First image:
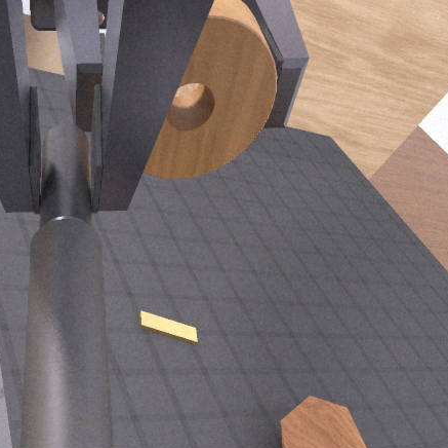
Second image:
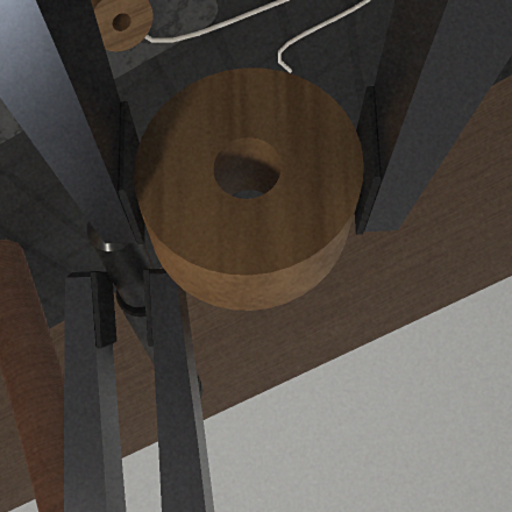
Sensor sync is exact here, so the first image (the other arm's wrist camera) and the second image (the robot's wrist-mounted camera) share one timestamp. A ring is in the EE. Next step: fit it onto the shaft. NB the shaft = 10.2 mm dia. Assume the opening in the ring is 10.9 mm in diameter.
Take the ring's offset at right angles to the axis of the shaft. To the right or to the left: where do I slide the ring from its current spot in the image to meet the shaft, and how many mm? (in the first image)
To the left, 27.7 mm
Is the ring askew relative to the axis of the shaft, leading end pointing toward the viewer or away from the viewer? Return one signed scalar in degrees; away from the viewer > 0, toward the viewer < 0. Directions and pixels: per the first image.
0
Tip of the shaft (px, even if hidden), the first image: (65, 140)
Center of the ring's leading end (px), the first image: (189, 107)
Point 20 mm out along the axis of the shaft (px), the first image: (65, 94)
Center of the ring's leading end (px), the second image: (248, 216)
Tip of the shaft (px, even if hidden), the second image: (109, 222)
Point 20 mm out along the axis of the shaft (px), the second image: (81, 162)
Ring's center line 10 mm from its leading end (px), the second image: (247, 186)
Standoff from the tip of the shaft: 6.1 mm
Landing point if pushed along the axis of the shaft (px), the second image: (248, 232)
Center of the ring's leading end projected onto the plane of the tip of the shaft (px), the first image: (193, 122)
